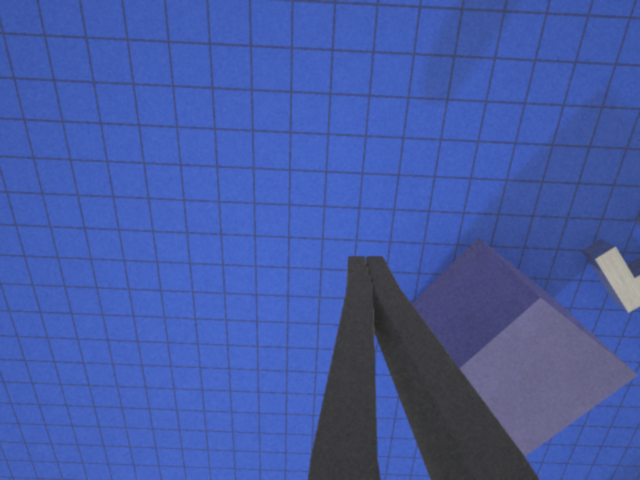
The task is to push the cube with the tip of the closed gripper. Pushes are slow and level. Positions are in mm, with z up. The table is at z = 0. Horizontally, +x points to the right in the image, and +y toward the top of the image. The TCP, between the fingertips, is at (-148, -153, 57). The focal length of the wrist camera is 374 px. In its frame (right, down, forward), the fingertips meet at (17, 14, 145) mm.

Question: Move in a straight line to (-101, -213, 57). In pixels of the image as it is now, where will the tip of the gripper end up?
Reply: (463, 393)

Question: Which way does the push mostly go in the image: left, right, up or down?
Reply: down

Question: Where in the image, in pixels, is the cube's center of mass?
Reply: (499, 340)

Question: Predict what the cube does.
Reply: It slides, and turns counterclockwise by about 25° (seen from above).

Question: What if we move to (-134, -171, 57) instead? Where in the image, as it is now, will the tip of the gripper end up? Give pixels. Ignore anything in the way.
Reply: (398, 314)

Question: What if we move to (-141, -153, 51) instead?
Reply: (379, 268)

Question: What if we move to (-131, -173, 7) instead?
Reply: (385, 264)

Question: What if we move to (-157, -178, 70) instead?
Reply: (341, 349)

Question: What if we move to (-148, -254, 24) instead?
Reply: (350, 405)

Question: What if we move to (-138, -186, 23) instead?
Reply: (375, 301)
